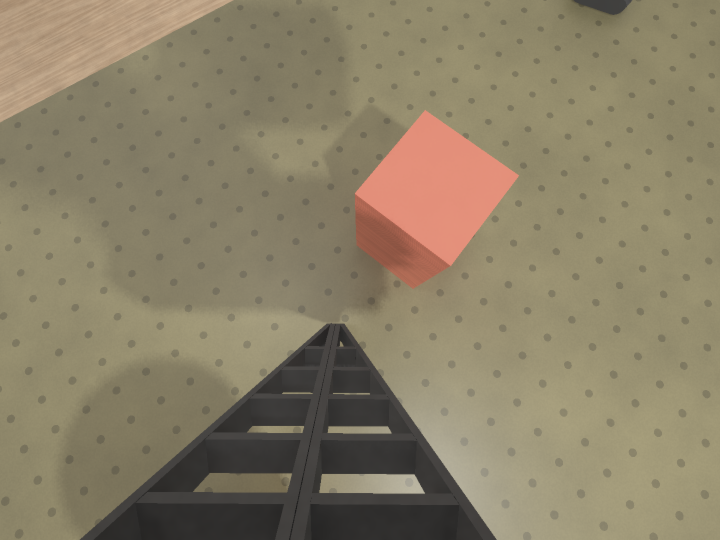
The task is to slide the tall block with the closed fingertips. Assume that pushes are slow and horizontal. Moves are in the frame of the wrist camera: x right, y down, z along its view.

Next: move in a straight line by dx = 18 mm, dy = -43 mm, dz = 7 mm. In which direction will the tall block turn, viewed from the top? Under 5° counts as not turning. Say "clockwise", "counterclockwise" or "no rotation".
clockwise

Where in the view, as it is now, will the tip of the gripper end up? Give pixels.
[377, 233]

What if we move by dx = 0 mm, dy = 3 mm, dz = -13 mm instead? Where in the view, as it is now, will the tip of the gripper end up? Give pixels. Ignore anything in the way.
[332, 347]
